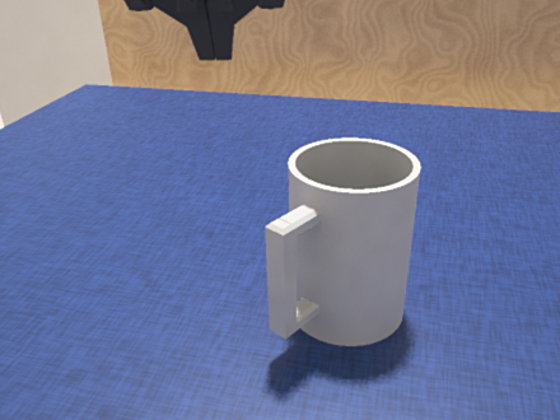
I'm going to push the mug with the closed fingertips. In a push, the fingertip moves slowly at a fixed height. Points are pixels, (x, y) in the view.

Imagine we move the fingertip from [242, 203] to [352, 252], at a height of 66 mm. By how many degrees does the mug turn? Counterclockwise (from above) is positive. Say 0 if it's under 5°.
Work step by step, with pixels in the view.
In the view, it goes mostly right.
The center of mass is at [342, 253]. Projected to the push's height, it's at [344, 220].
The push's line passes below the center of mass.
Pushing right, below the center of mass, turns it counterclockwise.
Answer: 60
